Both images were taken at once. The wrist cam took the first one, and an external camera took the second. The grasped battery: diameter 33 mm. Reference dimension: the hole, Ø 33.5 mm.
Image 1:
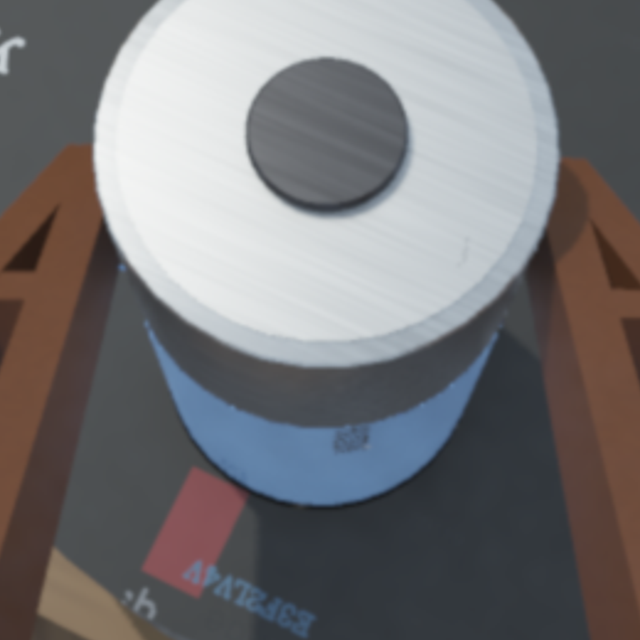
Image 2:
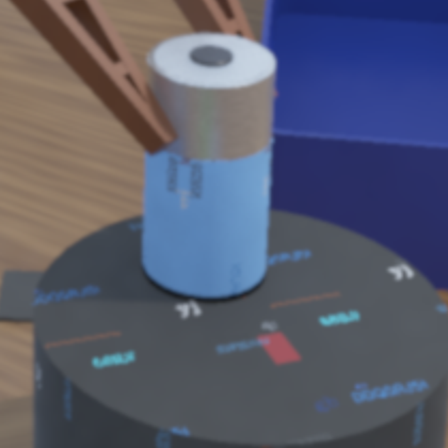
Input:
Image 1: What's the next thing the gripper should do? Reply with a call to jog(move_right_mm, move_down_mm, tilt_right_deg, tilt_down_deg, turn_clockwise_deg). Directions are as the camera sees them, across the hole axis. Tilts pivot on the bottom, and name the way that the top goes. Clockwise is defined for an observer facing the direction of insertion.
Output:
jog(-0.1, 0.1, 0, 0, 0)
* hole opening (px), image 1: (319,355)
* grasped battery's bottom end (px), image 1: (320,351)
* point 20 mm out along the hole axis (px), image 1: (321,306)
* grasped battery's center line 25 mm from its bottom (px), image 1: (322,284)
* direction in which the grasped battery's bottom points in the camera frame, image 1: [0.00, 0.36, 0.93]
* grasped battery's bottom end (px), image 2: (203,263)
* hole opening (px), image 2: (203,269)
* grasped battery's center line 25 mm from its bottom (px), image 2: (206,181)
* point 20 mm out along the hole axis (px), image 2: (205,203)
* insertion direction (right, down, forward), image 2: [0.01, 0.95, 0.30]
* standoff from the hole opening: 1.8 mm
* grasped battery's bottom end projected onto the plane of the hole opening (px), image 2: (203,269)
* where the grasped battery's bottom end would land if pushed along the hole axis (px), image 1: (320,355)
